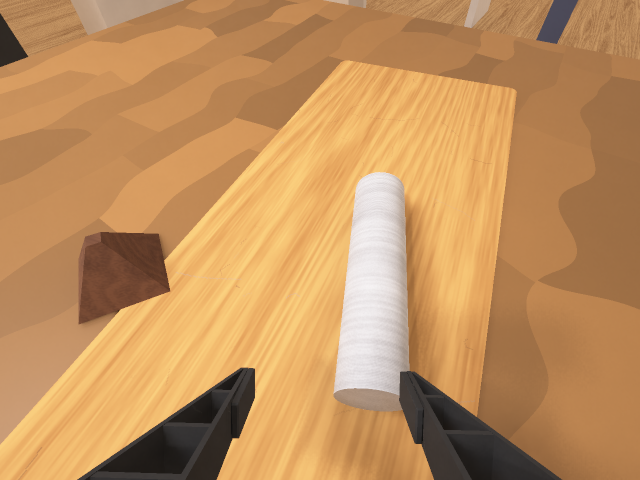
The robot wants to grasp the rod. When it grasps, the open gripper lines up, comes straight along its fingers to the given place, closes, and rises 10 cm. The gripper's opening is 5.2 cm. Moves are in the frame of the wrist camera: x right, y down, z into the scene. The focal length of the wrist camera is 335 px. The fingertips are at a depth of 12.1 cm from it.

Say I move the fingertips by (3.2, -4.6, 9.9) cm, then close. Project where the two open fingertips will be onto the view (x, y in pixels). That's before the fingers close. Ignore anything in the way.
(332, 248) and (412, 249)

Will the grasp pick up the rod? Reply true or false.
true

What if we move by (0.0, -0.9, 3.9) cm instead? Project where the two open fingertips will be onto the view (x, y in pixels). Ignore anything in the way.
(271, 328) and (379, 330)

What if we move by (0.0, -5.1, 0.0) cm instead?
(255, 240) and (399, 242)

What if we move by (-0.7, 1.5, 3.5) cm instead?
(253, 383) and (365, 385)

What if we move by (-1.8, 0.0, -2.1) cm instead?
(183, 412) and (356, 416)

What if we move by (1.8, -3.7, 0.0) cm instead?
(305, 281) and (450, 284)

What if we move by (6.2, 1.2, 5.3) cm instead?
(394, 363) and (495, 365)

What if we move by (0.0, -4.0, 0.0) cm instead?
(255, 272) and (399, 274)
